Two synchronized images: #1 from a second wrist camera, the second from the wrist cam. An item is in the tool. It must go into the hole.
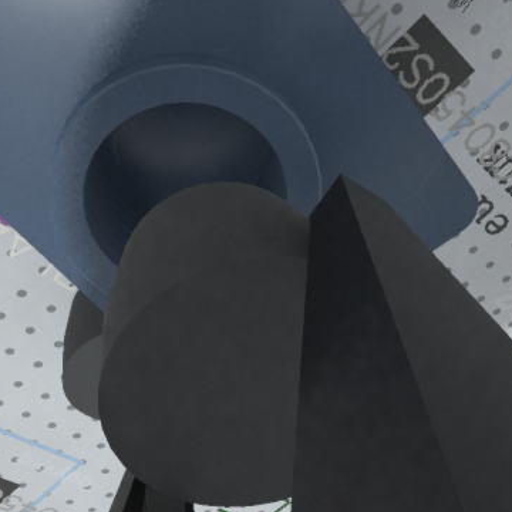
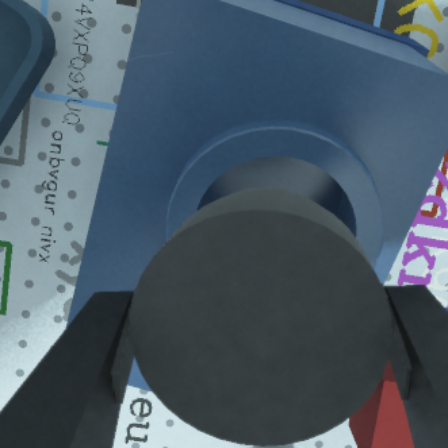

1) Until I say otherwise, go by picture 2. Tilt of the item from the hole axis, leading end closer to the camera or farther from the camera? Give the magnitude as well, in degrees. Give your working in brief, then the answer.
If it were straight, the item would be seen about 26° from end-on
It's seen about 21° from end-on
Its back end leans 26 - 21 = 5° closer to the camera, so its leading end points farther from the camera
Answer: farther, 5°
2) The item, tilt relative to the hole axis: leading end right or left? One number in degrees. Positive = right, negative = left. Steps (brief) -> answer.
Leading end at (266, 264)
20 mm back along its center line: (260, 318)
If it were straight, that would be at (266, 332)
The difference has a component of 5.7 px left
At about 7.76 px/mm, that's 5.7 / 7.76 = 0.7 mm
Its back end leans asin(0.7 / 20) = 2° that way, so its leading end points right
Answer: 2
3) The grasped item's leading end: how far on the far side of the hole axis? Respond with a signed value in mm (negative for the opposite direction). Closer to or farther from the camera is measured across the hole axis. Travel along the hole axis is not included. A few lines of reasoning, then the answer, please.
Picture 2: leading end at (266, 264), hole at (274, 234)
Picture 1: leading end at (218, 271), hole at (185, 202)
Let g be the gap along the axis, d the offset away from picture 2's camera, and s the offset to the right in picture 2
s ≈ -1.3 mm
In picture 2 it looks 4.6 mm out along the axis: 0.4 g + 0.92 d + 0.01 s = 4.6
In picture 1 it looks 9.0 mm out along the axis: 0.41 g - 0.49 d + 0.77 s = 9.0
Solving: g = 20.0 mm, d = -3.7 mm
Answer: -3.7
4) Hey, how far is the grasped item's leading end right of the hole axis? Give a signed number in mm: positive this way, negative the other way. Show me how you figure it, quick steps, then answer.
Leading end at (266, 264), hole at (274, 234)
Gap along the axis ≈ 20.0 mm
Pushed straight in, it lands at (266, 216)
Its miss has a component of 7.2 px left
Scale that way ≈ 5.4 px/mm
Offset = 7.2 / 5.4 = 1.3 mm
Answer: -1.3
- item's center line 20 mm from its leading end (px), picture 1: (247, 365)
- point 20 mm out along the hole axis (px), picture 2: (275, 284)
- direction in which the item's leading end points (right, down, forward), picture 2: [0.09, -0.34, 0.94]
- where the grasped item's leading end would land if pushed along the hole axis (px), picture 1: (211, 206)
